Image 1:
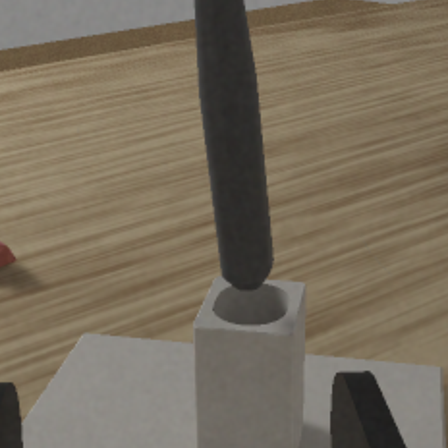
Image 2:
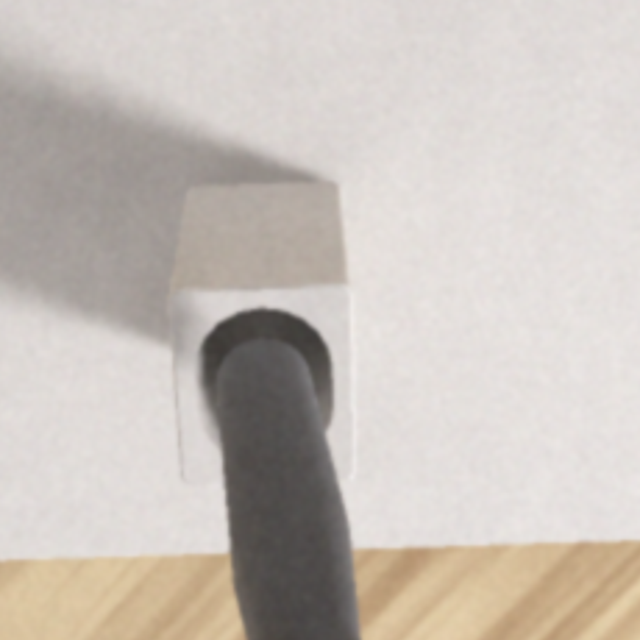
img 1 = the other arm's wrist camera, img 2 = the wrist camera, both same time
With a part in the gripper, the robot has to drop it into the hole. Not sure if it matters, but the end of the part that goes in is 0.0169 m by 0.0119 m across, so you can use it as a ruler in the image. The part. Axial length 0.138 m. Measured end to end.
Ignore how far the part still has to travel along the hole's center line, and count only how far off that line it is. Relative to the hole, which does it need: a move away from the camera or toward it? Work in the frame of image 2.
away
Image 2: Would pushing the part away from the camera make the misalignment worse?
No
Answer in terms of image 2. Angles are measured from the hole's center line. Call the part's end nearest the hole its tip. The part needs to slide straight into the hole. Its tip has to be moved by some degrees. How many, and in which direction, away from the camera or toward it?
7 degrees, toward the camera.
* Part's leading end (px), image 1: x=249, y=279
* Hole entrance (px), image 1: x=251, y=303
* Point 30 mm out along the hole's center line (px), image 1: x=251, y=190
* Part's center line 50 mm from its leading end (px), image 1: x=228, y=83
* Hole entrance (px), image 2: x=264, y=388
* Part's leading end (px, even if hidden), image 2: x=262, y=391
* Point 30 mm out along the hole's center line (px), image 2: x=262, y=499
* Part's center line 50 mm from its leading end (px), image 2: x=291, y=557
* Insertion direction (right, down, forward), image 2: [0.00, -0.43, 0.90]
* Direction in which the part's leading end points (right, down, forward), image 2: [-0.07, -0.33, 0.94]
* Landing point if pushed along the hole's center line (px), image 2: x=263, y=365
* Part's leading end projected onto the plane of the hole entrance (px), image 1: x=249, y=309
